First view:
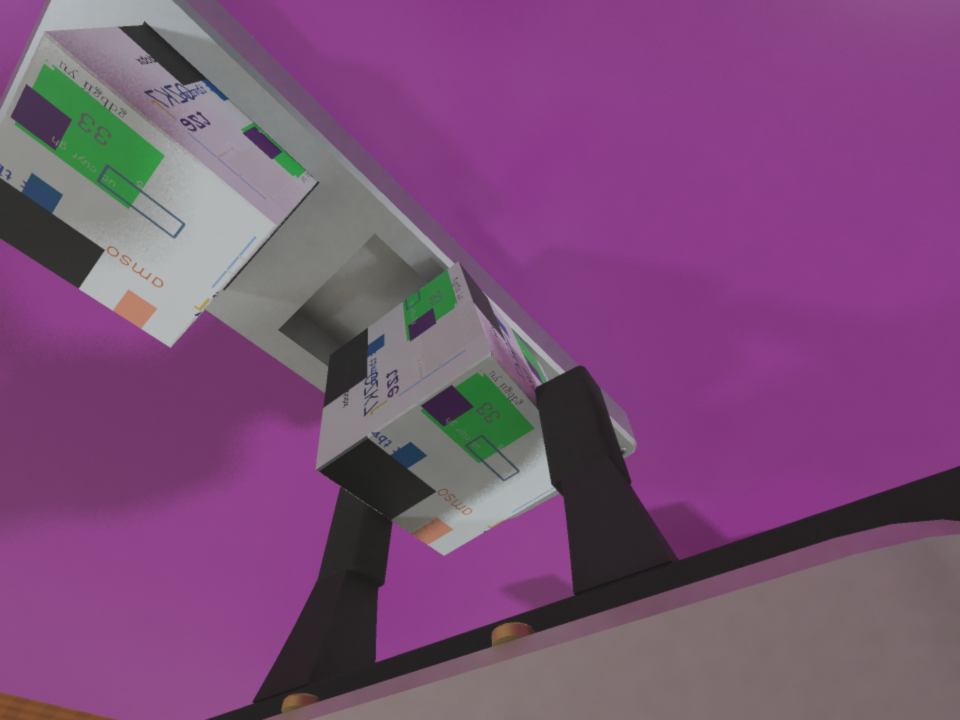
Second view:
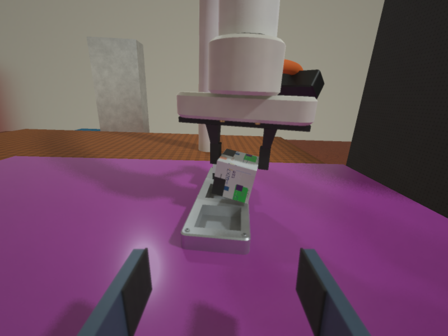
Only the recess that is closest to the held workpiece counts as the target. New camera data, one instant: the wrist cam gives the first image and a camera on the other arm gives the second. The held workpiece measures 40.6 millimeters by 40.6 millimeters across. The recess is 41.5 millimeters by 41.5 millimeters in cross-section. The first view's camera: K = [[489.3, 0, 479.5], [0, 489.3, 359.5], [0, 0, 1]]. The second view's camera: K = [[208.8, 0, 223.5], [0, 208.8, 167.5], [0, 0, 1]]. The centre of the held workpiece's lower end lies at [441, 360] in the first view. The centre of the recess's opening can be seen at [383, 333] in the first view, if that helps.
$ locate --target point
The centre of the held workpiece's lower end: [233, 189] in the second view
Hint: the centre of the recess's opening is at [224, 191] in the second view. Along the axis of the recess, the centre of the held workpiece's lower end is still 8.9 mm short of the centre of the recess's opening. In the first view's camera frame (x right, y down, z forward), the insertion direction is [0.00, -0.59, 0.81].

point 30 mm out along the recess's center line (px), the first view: [362, 404]
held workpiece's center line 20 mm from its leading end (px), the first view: [451, 408]
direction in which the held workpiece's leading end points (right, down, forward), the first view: [-0.18, -0.56, 0.81]
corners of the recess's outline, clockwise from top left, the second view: [210, 183], [241, 185], [241, 200], [205, 197]
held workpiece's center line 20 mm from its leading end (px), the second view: [236, 174]
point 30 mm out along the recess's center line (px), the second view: [225, 168]
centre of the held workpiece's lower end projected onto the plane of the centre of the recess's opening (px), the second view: [232, 196]
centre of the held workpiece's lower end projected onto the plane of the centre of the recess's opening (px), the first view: [443, 341]
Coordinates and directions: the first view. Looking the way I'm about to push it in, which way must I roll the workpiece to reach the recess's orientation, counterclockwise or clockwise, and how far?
Counterclockwise, 8°.
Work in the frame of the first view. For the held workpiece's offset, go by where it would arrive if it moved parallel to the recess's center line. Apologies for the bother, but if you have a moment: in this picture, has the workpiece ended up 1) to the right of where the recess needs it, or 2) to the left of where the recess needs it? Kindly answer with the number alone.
1
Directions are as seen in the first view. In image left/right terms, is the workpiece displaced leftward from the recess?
No
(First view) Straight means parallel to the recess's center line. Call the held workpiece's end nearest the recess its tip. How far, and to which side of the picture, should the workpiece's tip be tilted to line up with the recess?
10° to the right
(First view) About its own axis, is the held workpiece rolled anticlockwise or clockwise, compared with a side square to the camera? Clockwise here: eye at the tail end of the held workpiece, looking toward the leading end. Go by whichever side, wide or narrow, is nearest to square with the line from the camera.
anticlockwise
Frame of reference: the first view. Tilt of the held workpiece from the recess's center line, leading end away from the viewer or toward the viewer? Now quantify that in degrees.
4° away
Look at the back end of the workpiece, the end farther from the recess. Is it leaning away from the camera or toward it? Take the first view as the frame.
Toward it
